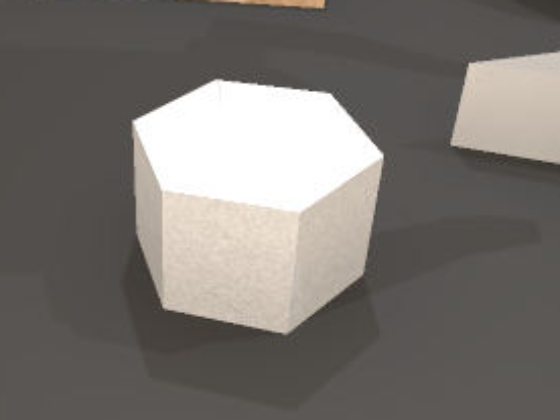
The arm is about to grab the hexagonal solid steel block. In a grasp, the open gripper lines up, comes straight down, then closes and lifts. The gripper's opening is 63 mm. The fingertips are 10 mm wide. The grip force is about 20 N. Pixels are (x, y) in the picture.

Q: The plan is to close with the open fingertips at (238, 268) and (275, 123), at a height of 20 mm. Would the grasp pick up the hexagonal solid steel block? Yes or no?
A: Yes
